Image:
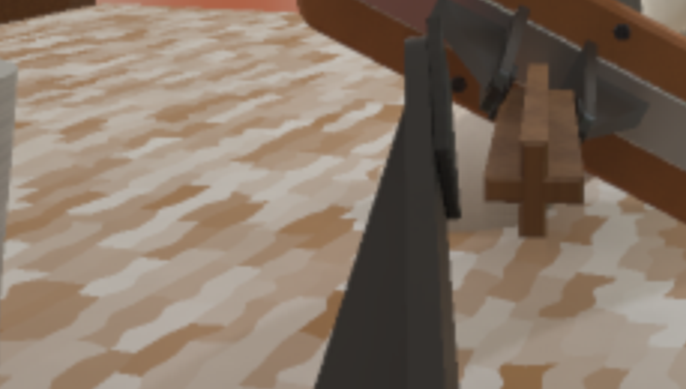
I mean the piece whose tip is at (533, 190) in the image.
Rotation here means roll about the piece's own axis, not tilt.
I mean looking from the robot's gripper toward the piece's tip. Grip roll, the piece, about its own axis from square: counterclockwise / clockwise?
Clockwise
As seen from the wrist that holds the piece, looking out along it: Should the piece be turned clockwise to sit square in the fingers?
No
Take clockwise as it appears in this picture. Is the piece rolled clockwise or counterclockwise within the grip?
Counterclockwise
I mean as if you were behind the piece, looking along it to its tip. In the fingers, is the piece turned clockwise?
Yes
